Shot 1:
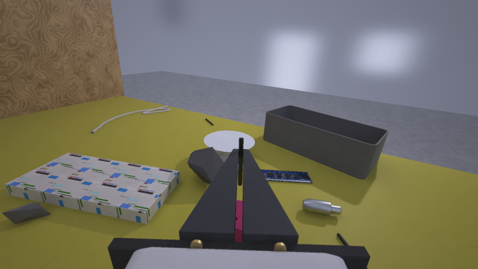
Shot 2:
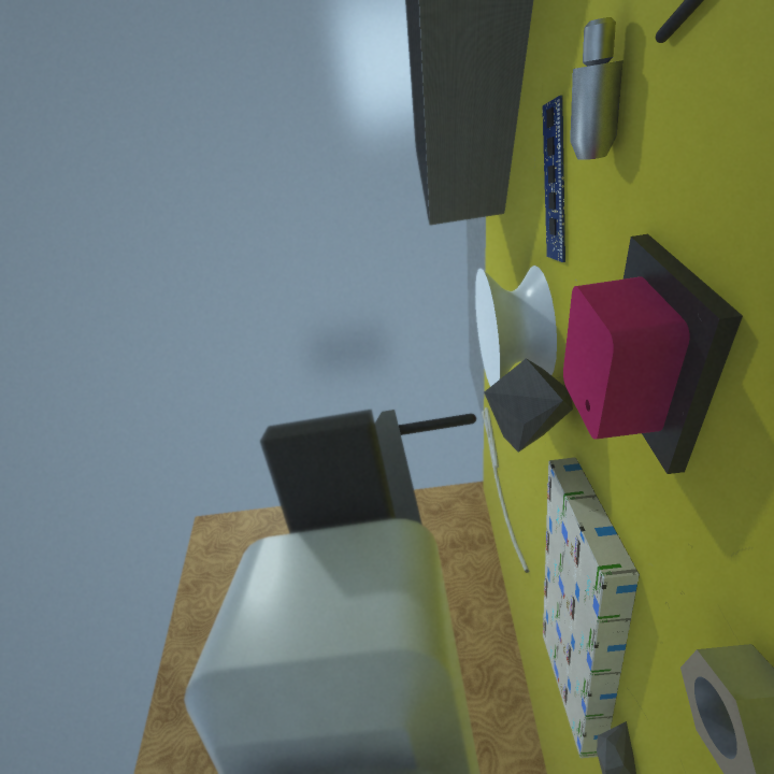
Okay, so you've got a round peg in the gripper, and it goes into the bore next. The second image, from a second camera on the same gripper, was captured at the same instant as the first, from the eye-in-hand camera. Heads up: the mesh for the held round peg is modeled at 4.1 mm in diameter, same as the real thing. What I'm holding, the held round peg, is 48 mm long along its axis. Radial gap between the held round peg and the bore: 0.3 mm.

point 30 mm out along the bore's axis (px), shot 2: (508, 415)
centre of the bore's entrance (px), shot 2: (587, 405)
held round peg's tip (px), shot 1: (239, 185)
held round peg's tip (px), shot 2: (476, 417)

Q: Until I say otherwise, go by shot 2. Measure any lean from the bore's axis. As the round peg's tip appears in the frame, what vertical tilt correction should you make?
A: Tip tilted down
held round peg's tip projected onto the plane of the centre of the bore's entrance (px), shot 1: (237, 220)
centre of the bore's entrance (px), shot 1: (235, 218)

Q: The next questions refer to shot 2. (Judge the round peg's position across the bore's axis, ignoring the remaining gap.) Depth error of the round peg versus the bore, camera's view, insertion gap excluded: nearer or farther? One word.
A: nearer

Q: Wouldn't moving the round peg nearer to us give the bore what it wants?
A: No
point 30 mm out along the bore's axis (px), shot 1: (237, 194)
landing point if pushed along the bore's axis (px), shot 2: (589, 403)
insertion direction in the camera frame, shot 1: [-0.06, 0.92, 0.39]
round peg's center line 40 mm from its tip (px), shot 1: (241, 146)

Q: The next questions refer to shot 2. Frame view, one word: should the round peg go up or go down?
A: down
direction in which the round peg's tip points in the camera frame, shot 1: [-0.02, 0.93, 0.37]

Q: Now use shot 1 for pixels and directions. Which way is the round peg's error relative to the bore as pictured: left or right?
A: Right
